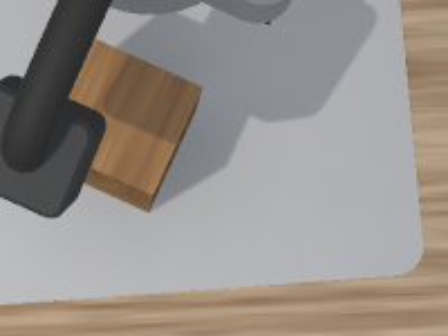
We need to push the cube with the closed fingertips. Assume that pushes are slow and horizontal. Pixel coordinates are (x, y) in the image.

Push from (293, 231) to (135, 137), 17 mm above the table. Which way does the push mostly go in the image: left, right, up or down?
left

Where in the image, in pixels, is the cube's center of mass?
(121, 127)

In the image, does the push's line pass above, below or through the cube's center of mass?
Through it

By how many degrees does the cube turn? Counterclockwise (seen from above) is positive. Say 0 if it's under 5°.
0
